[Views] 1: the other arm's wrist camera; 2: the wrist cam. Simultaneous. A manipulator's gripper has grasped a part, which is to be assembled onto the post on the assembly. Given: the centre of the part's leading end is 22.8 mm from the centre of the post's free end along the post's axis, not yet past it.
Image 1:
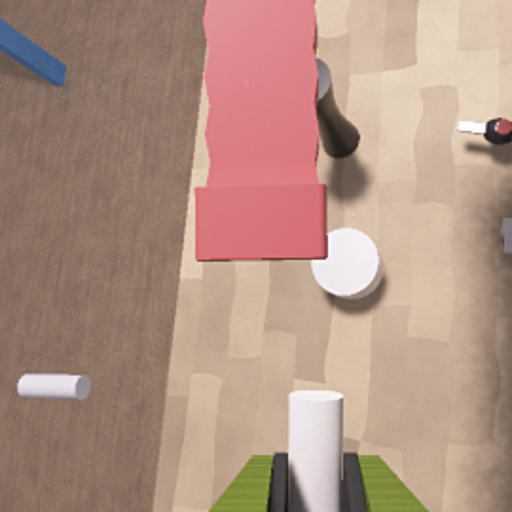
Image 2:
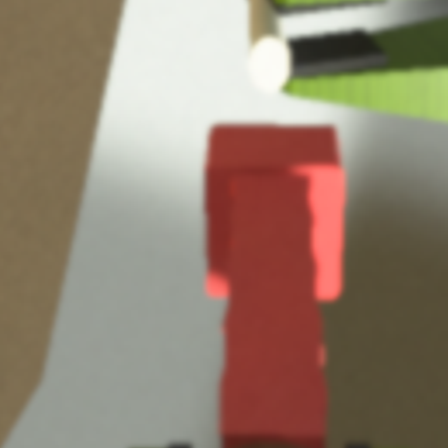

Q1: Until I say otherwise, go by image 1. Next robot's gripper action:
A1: Tilt the part's tail end 2 deg toward the camera, pivoting on its leading end. Move the part 9 mm right and 1 mm toward the camera. Then guide it straight on.
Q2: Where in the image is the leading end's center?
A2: (267, 260)
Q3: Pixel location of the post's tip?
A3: (316, 395)
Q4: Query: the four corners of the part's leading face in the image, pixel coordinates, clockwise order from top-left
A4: (193, 261), (328, 259), (327, 259), (217, 261)
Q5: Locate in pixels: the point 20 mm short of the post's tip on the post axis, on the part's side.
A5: (317, 277)
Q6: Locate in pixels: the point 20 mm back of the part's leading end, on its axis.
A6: (265, 143)
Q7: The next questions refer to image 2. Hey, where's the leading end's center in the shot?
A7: (272, 186)
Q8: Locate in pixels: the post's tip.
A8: (269, 65)
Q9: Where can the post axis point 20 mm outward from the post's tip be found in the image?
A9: (274, 123)
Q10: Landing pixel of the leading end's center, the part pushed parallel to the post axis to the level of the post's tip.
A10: (267, 113)
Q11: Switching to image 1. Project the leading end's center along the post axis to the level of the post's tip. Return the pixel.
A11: (266, 393)
